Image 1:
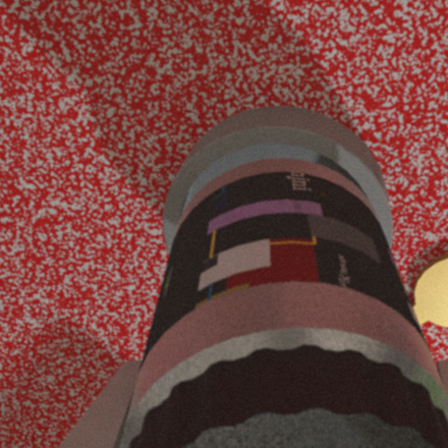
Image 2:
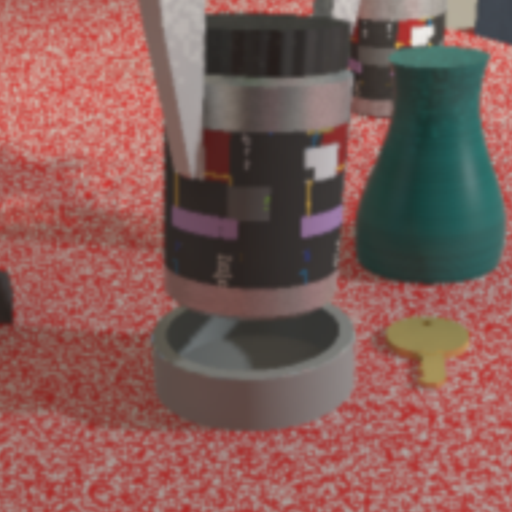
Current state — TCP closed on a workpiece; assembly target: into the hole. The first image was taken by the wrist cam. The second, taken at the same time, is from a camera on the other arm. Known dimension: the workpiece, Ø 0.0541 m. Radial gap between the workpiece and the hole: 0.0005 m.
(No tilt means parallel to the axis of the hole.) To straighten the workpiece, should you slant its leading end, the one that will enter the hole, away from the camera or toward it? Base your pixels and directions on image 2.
away

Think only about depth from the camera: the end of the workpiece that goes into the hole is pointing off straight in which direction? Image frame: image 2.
Toward the camera

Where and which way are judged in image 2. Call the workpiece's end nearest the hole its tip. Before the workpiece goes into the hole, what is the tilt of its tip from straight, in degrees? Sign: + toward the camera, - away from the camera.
+5°

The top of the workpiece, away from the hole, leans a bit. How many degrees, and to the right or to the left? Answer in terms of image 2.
4° to the right

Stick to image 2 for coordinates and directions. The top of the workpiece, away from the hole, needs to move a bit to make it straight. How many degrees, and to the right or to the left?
4° to the left

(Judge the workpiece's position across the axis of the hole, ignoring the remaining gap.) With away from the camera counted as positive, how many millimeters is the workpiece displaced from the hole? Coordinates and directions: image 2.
3 mm

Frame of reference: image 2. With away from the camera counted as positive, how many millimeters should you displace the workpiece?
-3 mm

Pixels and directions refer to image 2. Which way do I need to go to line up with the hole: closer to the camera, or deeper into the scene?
Closer to the camera.
